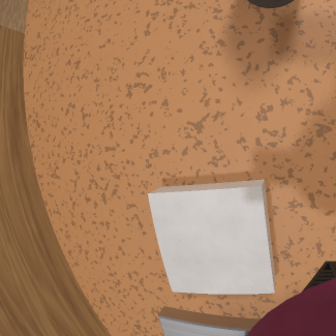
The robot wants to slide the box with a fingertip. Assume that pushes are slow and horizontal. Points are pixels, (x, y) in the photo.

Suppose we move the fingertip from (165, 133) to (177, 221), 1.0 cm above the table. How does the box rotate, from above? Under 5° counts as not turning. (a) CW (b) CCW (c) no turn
b
